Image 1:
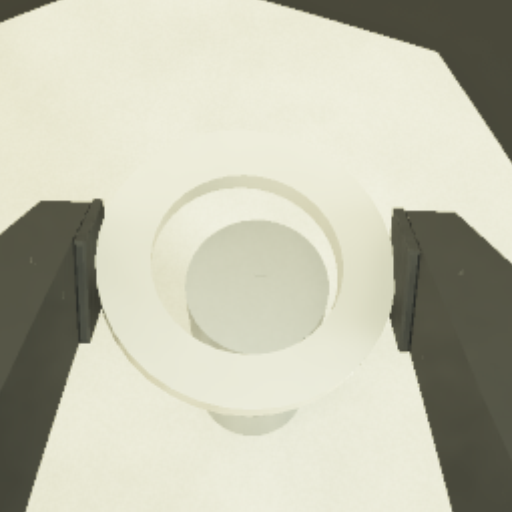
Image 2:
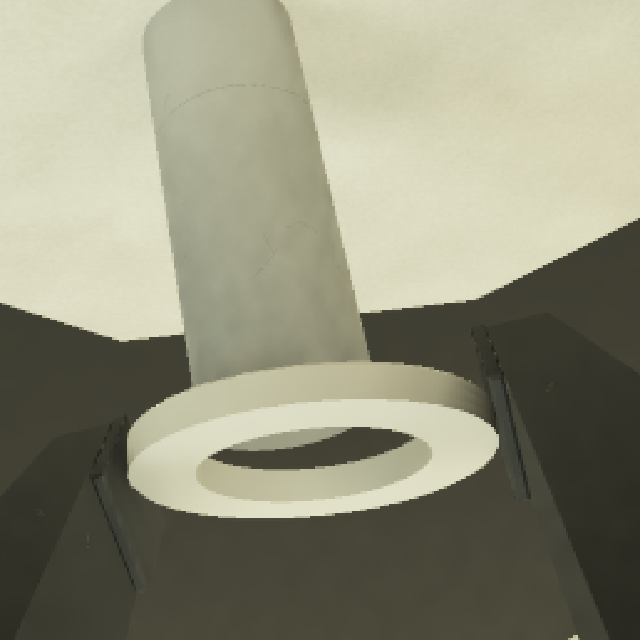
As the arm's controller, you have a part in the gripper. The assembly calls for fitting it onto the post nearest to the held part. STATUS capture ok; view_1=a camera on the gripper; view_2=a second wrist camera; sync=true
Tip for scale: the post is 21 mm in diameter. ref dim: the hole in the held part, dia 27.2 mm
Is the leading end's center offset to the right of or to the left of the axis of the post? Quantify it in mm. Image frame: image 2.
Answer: 2.0 mm right
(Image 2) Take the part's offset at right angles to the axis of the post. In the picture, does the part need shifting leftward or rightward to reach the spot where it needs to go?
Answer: It needs shifting leftward.
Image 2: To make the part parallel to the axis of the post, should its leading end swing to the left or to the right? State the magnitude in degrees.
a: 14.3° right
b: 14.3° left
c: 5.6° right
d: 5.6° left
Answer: d
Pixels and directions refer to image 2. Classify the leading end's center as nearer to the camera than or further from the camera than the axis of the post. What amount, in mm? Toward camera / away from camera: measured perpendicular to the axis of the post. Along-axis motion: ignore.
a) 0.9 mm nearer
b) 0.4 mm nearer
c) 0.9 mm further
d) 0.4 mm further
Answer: c
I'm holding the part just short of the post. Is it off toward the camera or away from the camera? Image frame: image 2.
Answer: It's off away from the camera.
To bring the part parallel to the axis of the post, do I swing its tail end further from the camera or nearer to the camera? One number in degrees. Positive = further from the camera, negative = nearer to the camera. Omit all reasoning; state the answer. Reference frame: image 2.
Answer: -0.9
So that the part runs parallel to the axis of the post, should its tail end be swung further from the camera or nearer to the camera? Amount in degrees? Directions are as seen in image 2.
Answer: 0.9° nearer
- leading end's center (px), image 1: (244, 272)
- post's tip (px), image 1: (257, 285)
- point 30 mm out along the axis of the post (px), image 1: (262, 194)
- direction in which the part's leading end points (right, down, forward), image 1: [-0.13, 0.46, 0.88]
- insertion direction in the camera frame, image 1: [-0.03, 0.47, 0.88]
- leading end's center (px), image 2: (310, 433)
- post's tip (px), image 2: (289, 416)
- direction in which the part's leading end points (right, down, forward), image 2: [-0.10, -0.91, 0.41]
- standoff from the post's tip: 2.2 mm
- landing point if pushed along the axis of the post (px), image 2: (307, 415)
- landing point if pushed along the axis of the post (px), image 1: (244, 277)
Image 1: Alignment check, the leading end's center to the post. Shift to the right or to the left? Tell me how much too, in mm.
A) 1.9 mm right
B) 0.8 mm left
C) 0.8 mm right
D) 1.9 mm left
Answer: A
